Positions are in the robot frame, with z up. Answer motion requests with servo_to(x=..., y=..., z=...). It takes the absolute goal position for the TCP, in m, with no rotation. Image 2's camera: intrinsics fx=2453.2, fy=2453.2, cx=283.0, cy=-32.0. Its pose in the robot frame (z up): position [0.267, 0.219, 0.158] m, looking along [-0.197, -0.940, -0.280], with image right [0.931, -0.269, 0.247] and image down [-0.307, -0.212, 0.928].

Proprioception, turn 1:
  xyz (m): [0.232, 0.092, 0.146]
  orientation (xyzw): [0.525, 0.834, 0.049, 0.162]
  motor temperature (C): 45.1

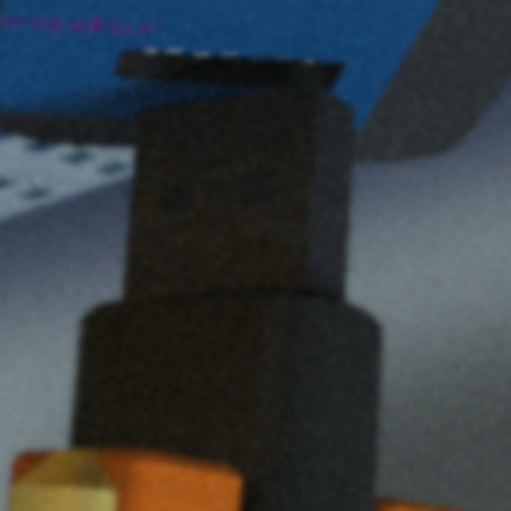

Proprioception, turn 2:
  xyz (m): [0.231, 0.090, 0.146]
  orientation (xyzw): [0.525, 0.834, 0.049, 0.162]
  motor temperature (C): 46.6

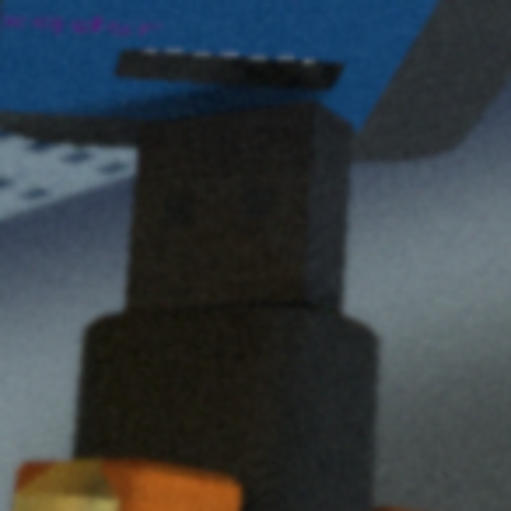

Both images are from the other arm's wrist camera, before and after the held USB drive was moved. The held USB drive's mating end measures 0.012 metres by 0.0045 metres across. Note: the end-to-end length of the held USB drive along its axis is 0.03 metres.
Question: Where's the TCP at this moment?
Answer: [0.231, 0.090, 0.146]

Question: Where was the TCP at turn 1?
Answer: [0.232, 0.092, 0.146]

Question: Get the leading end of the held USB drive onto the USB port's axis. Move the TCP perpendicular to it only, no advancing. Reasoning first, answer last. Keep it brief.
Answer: Now at [0.231, 0.090, 0.146]
Move by [0.000, 0.004, -0.001]
x: 0.231 + 0.000 = 0.231
y: 0.090 + 0.004 = 0.094
z: 0.146 - 0.001 = 0.145
=> servo_to(x=0.231, y=0.094, z=0.145)

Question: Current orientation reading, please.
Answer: [0.525, 0.834, 0.049, 0.162]
